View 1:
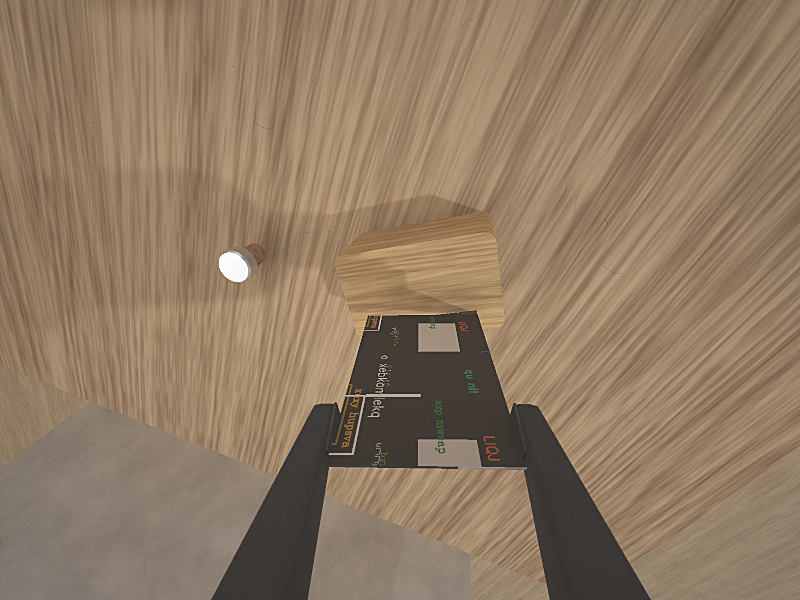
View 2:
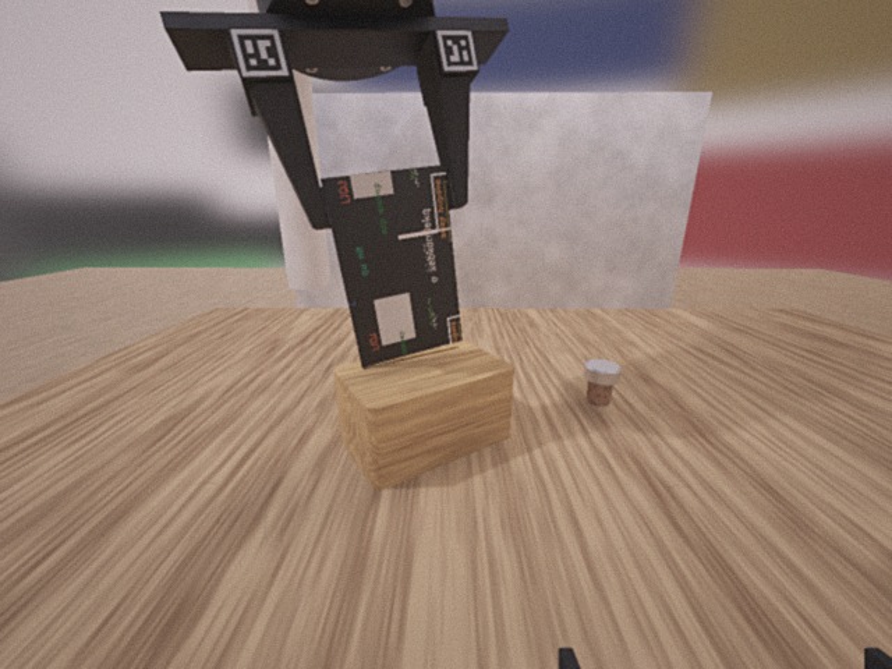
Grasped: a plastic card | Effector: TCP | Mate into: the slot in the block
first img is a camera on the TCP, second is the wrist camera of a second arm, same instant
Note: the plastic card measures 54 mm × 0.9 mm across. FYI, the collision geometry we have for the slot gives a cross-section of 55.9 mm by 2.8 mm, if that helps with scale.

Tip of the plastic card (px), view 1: [422, 315]
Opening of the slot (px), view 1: [420, 319]
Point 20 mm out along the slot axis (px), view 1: [415, 340]
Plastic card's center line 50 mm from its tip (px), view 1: [423, 381]
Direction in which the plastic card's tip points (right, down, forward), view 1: [0.05, -0.44, 0.90]
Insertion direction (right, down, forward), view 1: [0.18, -0.45, 0.87]
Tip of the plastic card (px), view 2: [414, 353]
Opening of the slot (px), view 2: [414, 356]
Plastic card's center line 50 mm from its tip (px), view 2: [398, 255]
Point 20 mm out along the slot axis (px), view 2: [413, 320]
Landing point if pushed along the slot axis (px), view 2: [414, 360]
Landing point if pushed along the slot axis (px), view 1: [423, 312]

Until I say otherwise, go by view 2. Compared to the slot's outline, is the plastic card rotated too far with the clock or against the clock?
with

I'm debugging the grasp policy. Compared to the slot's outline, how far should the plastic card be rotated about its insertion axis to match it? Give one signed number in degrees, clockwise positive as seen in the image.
-10.2°

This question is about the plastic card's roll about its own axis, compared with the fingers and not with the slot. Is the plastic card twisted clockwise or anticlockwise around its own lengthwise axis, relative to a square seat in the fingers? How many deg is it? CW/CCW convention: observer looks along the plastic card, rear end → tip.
0.0°

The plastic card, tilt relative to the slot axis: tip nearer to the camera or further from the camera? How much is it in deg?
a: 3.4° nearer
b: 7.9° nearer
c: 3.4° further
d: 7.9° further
c

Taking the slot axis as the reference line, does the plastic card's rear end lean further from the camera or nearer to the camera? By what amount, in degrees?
Nearer, 3.4°

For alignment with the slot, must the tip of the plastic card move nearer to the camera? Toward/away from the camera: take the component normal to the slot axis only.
No

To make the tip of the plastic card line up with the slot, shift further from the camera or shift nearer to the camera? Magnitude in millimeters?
Further, 4.3 mm

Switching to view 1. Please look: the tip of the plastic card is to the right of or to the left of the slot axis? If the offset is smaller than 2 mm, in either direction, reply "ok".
ok

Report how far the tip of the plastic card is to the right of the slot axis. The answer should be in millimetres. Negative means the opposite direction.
0.2
